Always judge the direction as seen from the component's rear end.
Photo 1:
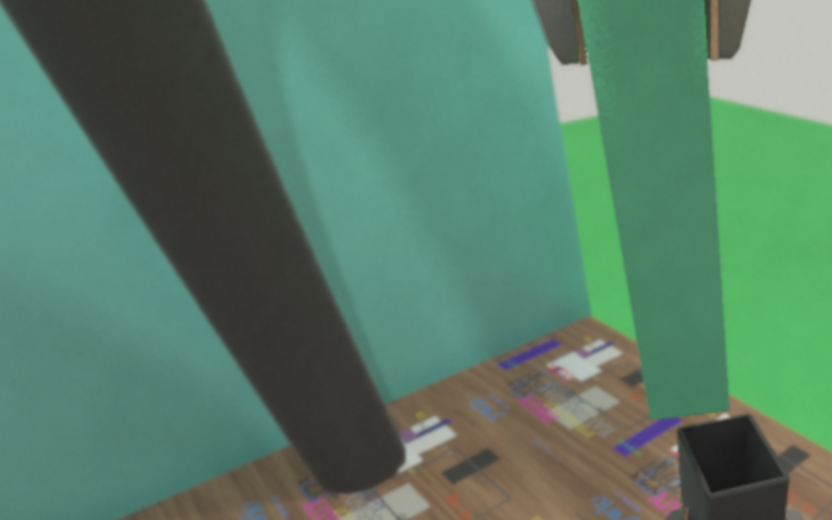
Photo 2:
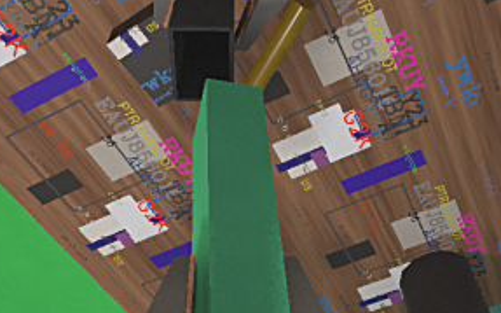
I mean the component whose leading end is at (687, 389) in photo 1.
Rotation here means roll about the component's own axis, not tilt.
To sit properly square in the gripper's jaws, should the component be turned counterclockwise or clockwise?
Counterclockwise
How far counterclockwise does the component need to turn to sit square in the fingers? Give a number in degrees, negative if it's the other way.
12
